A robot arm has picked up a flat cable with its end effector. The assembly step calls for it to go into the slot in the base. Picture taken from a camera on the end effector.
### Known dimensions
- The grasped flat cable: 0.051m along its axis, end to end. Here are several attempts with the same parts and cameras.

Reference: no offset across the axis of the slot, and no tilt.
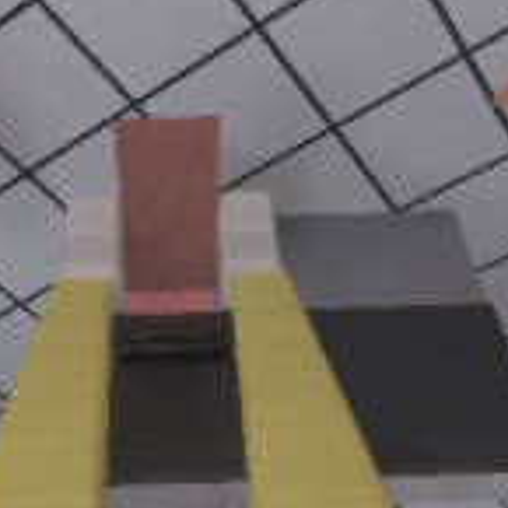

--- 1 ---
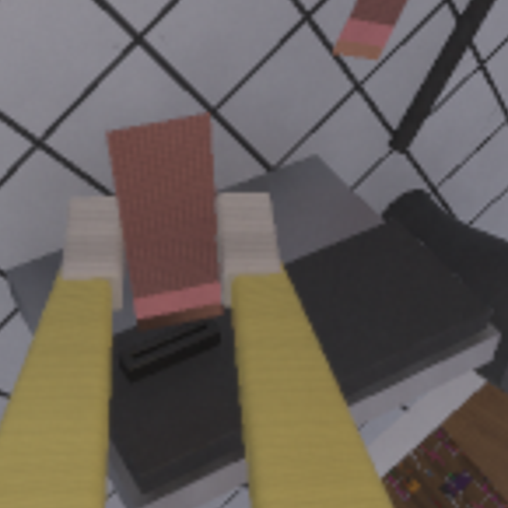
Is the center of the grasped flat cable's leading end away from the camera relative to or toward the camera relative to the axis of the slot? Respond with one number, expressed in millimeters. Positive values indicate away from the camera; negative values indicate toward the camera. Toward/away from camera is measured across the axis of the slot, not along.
-6
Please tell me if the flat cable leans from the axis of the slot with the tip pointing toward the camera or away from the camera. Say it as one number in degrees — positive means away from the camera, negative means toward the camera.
1
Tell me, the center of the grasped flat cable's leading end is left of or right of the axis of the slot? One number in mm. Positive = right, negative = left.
2
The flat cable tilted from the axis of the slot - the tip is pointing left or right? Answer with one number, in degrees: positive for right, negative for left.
2

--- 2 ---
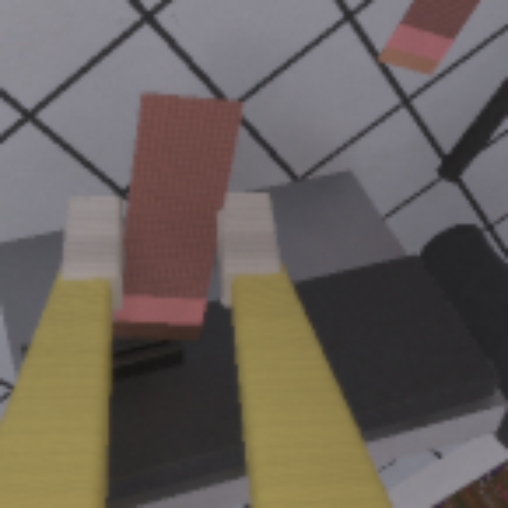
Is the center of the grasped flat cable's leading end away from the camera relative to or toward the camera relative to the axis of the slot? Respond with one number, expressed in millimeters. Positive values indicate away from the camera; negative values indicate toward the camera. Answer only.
1
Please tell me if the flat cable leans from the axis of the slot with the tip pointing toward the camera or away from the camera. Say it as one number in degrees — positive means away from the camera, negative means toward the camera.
-12
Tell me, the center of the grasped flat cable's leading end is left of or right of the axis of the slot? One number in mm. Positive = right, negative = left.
6
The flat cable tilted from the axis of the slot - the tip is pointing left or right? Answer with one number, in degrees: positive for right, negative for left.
-9

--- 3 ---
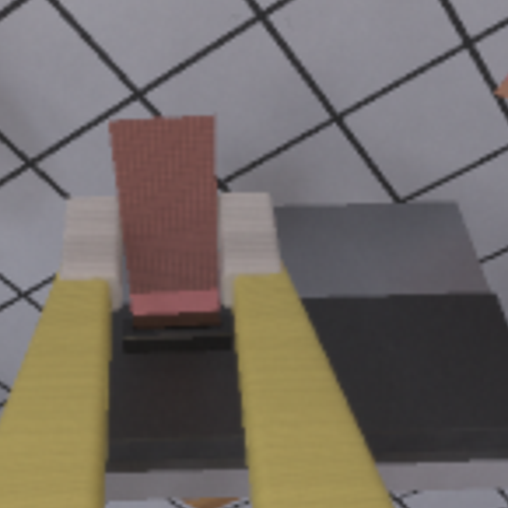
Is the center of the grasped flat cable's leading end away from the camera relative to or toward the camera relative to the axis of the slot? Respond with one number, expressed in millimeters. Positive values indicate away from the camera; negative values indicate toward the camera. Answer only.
-2
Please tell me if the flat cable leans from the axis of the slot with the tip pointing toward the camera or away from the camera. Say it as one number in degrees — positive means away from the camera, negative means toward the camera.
0
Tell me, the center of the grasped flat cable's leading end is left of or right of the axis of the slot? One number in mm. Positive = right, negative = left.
0
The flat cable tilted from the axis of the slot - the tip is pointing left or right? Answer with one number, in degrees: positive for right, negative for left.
2

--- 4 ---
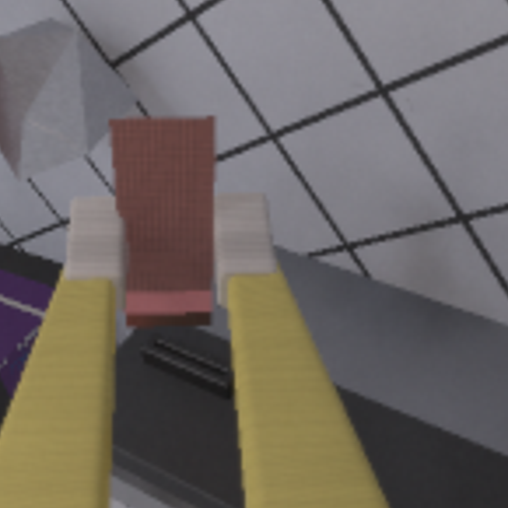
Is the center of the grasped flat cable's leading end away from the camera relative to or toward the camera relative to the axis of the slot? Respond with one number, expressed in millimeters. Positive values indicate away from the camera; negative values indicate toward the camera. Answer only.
-2
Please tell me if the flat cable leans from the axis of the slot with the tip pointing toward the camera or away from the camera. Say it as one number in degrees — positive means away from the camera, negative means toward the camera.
3
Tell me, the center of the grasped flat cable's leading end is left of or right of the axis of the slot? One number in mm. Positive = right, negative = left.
-3
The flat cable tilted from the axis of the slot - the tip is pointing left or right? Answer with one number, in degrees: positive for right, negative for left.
-6

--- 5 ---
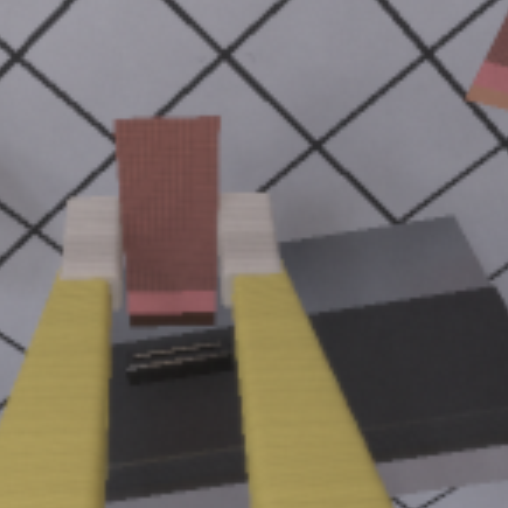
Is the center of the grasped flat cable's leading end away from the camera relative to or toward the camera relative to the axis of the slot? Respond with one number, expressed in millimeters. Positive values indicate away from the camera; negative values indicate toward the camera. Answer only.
-2
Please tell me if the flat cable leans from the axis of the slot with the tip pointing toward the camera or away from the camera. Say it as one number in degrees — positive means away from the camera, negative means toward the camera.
10
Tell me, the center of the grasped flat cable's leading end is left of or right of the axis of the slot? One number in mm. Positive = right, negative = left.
0
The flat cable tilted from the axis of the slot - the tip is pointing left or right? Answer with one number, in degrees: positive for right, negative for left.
-7

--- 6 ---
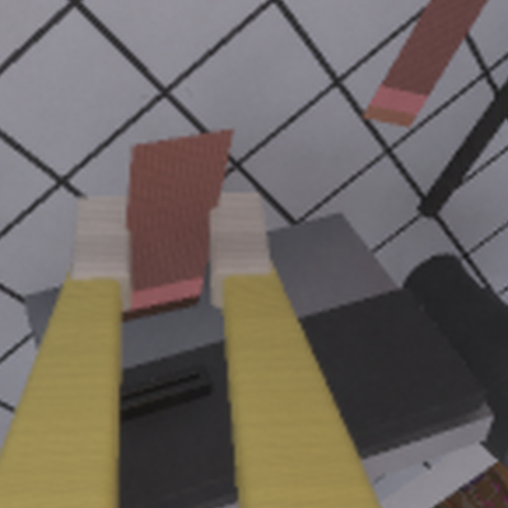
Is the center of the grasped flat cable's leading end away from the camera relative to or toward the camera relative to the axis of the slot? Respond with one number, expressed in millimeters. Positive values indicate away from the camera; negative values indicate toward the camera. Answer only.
0
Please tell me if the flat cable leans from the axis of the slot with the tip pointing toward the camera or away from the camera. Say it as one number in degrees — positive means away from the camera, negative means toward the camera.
9
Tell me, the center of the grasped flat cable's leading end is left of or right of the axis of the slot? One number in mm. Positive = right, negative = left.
0
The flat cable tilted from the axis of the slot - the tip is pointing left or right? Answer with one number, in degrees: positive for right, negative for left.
-6

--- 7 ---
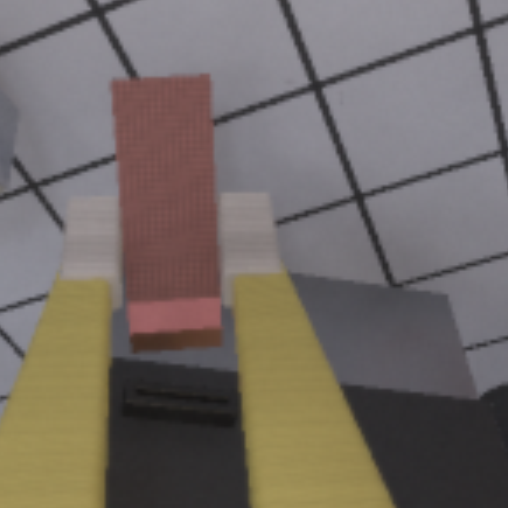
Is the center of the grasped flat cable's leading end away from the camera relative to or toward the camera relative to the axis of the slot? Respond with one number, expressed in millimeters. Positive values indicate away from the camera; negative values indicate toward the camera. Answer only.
3
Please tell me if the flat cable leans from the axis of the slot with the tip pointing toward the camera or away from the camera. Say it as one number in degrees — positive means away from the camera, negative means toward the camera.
-24
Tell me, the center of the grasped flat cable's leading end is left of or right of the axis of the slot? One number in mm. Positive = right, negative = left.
-4
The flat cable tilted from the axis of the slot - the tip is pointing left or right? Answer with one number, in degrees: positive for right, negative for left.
20
